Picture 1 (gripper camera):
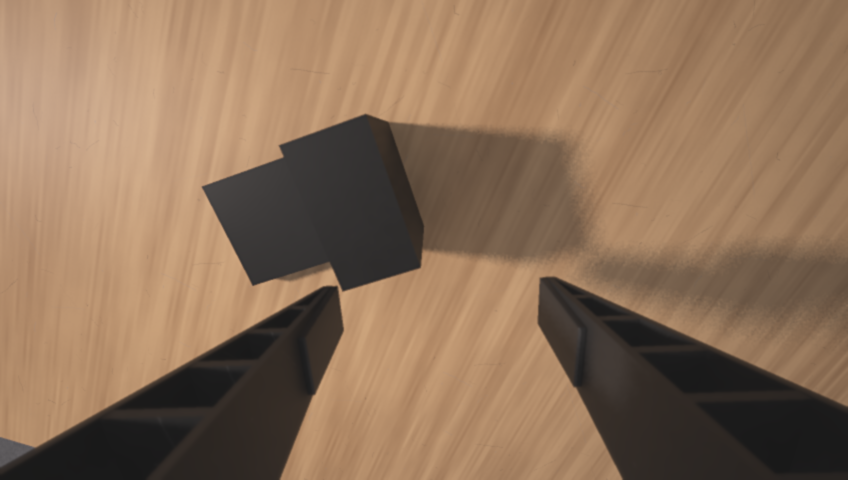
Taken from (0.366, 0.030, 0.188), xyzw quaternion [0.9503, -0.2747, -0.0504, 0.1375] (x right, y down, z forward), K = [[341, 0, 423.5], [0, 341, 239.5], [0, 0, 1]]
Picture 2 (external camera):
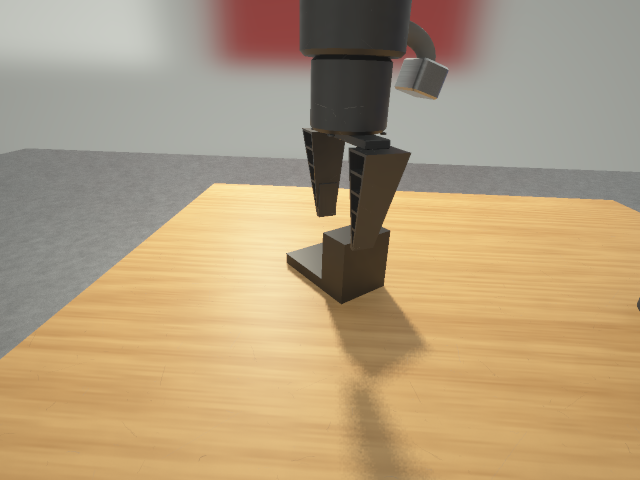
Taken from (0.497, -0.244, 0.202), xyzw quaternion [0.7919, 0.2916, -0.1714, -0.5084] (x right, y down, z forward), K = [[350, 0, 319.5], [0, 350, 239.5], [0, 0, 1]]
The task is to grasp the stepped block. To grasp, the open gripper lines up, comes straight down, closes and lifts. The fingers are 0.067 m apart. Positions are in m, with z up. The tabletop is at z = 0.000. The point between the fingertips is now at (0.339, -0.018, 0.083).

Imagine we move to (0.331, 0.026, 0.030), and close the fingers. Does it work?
Yes

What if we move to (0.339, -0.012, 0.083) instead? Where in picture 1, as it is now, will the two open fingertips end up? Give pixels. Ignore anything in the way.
(331, 294) and (530, 286)

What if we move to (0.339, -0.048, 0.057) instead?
(396, 332) and (551, 326)

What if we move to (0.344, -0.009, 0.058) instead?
(354, 255) and (521, 247)
